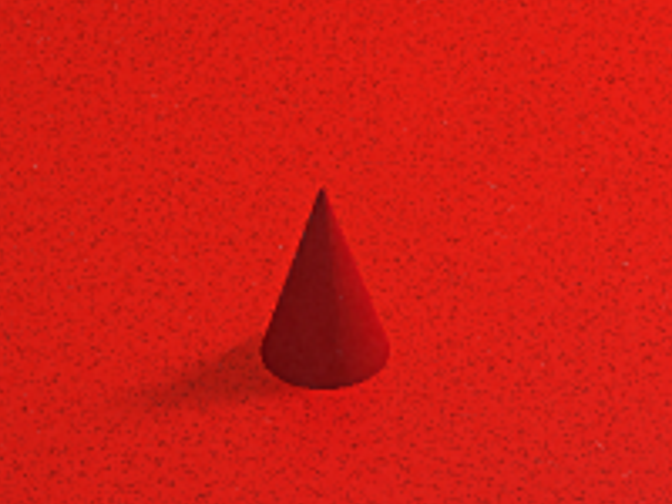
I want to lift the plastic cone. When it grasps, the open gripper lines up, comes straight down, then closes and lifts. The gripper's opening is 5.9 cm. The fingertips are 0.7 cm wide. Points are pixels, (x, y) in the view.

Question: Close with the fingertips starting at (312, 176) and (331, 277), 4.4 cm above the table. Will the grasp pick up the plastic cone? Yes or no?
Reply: Yes
